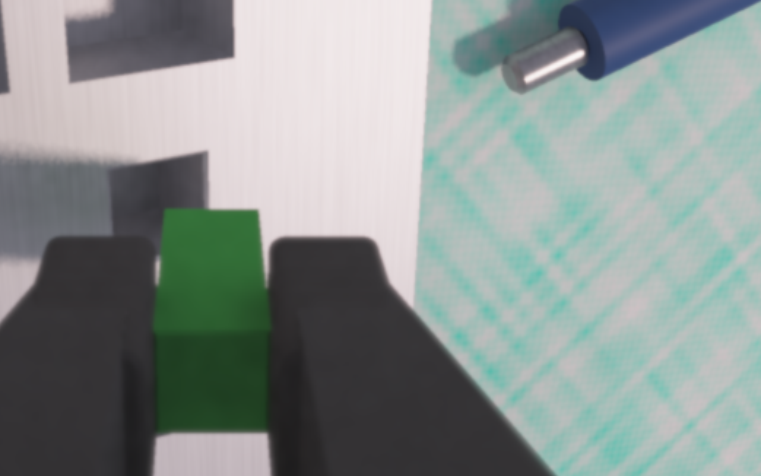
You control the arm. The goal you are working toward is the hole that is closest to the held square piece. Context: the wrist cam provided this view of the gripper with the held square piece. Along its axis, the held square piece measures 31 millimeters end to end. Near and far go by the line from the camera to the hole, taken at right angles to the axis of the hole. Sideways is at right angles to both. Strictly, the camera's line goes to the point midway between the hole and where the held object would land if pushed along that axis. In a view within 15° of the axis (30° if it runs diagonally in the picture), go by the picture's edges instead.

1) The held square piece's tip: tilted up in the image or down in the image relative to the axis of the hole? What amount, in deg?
Up, 16°

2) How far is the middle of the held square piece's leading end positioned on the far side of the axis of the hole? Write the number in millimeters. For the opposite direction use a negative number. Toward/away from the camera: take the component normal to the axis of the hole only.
2.1

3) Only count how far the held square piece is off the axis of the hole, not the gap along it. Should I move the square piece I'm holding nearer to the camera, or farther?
I should move it nearer.

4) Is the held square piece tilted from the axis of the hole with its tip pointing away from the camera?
Yes

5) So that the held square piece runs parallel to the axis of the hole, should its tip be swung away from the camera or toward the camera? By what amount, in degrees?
Toward, 20°

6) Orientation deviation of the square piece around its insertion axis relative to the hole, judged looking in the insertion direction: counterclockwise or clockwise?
clockwise

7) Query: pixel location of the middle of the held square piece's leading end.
[212, 252]

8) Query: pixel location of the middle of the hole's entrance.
[160, 210]

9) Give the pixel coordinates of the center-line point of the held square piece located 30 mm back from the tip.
[212, 378]

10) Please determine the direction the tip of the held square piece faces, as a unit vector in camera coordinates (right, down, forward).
[0.00, -0.44, 0.90]

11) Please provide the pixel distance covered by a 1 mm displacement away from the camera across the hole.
7.8

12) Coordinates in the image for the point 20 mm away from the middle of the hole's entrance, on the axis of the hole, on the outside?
[241, 278]

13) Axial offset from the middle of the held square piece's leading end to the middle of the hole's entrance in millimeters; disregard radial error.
10.1 mm

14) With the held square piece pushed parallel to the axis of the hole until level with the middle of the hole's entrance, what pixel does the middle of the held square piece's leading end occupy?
[173, 220]
